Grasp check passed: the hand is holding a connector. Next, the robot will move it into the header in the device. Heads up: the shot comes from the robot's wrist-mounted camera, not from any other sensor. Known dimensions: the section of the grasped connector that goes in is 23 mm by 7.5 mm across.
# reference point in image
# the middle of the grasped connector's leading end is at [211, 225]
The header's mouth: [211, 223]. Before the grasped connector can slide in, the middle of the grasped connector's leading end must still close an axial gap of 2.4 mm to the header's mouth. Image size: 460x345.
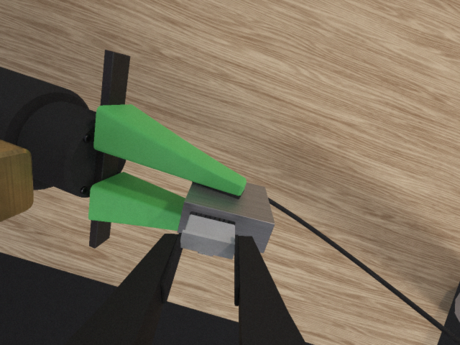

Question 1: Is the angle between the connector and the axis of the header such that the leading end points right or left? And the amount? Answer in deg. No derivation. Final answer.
0°
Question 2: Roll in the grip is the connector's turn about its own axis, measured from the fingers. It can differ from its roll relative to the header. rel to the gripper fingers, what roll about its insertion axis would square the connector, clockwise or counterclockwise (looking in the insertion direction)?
counterclockwise
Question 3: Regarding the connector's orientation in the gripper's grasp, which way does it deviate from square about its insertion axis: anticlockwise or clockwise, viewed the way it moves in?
Clockwise
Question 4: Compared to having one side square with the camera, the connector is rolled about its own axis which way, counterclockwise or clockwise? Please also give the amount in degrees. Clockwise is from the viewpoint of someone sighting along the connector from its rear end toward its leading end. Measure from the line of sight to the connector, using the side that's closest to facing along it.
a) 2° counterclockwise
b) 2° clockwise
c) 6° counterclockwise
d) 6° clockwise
d
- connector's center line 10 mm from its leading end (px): [209, 237]
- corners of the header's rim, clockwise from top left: [190, 210], [235, 222], [231, 235], [187, 224]
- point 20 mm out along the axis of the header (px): [207, 248]
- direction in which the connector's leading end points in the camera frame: [0.02, -0.35, 0.94]
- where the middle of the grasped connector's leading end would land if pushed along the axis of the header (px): [211, 223]
